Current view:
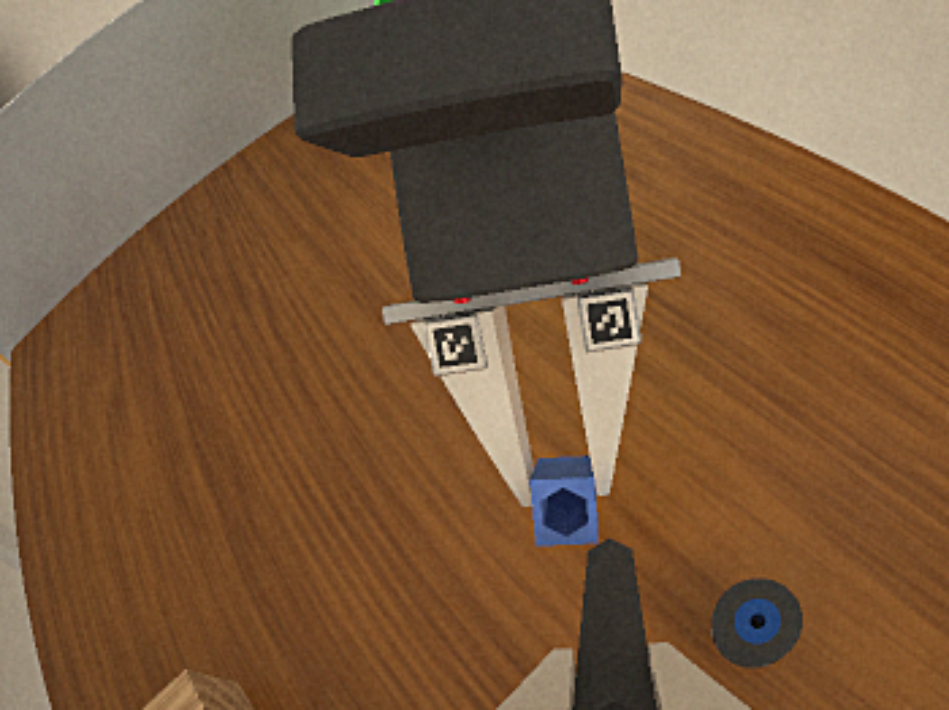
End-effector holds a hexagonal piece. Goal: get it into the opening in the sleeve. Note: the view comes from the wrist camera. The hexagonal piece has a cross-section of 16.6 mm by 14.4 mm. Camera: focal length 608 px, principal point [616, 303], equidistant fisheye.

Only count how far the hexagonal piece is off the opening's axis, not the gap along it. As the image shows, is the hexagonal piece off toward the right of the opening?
Yes

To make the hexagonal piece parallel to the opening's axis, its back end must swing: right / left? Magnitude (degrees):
2 degrees right

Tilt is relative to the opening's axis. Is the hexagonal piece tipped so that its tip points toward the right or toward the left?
Its tip points toward the right.

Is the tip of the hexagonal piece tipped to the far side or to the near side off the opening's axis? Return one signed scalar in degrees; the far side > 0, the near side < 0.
5

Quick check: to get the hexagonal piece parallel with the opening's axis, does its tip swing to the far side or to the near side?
near side

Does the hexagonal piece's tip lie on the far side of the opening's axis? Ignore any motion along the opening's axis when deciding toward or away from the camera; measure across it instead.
yes

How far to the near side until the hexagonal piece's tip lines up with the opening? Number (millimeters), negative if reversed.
16.8
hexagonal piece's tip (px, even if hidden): [610, 561]
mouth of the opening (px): [564, 512]
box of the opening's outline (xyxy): [540, 488, 588, 535]
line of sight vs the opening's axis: 18 degrees
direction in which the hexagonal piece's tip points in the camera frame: [-0.02, 0.11, 0.99]
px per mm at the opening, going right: 3.1
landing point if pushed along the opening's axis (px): [610, 560]
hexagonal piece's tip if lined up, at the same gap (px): [564, 513]
